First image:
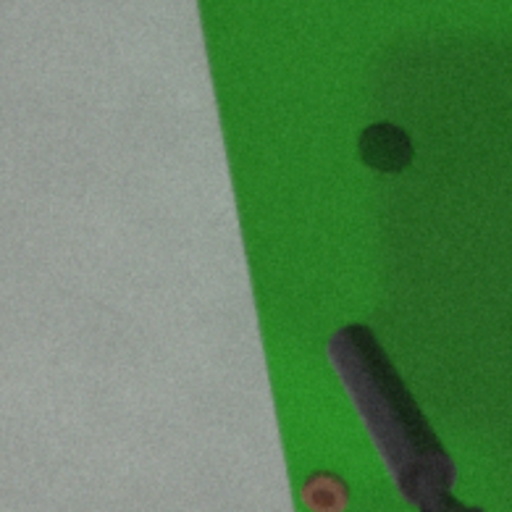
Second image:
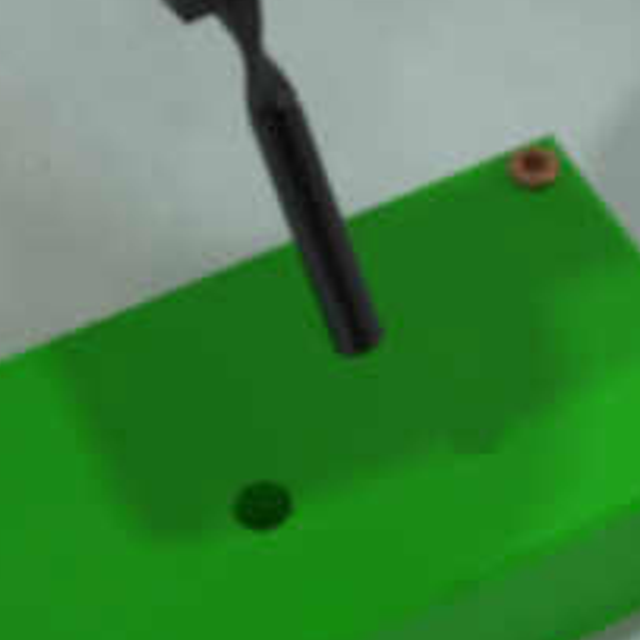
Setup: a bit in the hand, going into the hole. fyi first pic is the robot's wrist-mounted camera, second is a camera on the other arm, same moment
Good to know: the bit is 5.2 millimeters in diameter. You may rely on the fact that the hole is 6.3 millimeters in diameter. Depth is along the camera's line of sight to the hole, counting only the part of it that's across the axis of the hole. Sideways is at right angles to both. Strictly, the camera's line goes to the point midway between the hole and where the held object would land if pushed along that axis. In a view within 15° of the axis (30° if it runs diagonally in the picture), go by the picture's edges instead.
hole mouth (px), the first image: (384, 148)
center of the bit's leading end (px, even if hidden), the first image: (351, 344)
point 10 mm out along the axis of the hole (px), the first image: (364, 189)
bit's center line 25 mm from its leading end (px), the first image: (426, 477)
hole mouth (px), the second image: (262, 504)
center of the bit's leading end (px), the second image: (360, 346)
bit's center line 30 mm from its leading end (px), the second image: (258, 67)
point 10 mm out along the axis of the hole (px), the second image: (252, 450)
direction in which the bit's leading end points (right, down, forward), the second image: [0.28, 0.84, 0.45]
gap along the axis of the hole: 20 mm
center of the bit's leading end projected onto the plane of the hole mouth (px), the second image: (372, 462)
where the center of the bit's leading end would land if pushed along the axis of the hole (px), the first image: (391, 246)

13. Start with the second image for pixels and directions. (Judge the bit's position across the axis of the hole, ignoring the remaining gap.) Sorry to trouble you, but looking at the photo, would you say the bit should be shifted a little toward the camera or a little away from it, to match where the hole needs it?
toward

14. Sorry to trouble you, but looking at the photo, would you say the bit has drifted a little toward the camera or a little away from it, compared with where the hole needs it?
away

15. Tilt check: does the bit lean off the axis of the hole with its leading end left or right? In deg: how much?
right, 12 degrees

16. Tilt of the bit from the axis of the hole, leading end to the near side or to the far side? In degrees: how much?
near side, 27 degrees

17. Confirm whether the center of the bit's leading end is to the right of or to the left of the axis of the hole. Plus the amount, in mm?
right, 12 mm

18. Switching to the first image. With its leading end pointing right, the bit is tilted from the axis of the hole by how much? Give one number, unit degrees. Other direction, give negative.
-24
